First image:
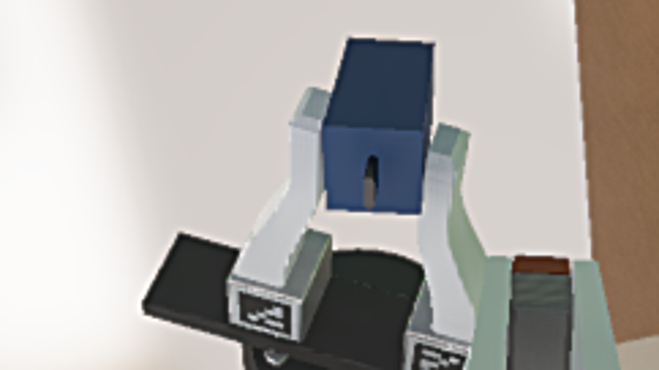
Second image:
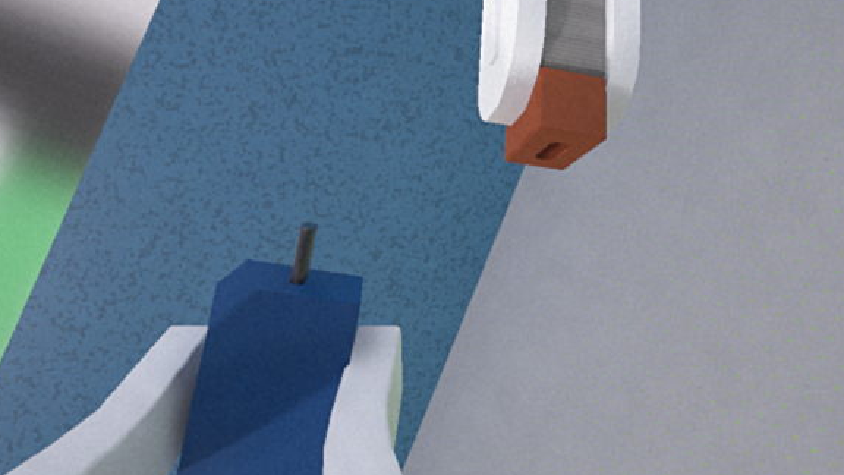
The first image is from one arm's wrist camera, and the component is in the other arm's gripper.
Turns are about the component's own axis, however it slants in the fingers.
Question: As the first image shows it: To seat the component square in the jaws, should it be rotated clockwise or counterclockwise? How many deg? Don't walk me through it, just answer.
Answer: clockwise, 9 degrees
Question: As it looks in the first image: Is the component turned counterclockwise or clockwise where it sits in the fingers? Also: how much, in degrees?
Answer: counterclockwise, 9 degrees
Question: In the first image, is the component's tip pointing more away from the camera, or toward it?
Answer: toward
